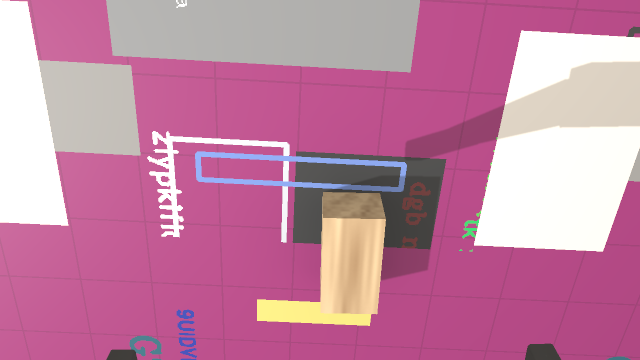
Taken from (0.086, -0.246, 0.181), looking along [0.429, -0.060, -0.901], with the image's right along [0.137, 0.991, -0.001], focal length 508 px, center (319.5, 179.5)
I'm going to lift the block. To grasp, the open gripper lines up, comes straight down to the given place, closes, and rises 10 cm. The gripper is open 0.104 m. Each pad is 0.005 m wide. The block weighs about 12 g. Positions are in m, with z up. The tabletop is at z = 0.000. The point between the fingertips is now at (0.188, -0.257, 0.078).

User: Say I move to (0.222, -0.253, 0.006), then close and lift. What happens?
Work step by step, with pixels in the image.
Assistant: Open fingertips: (226, 290) and (471, 286)
Their height above the table: 0.006 m
Way in: clear.
The fingers overlap it by 0.015 m from their tips.
Width at the pads: 0.022 m
Once gripped, the pads press on it head-on.
Weight: about 12 g
Center of mass: (350, 253), 0.021 m horizontally from the middle of where it's gripped
The pads can hold that.
Answer: It's held firmly, and lifts cleanly.
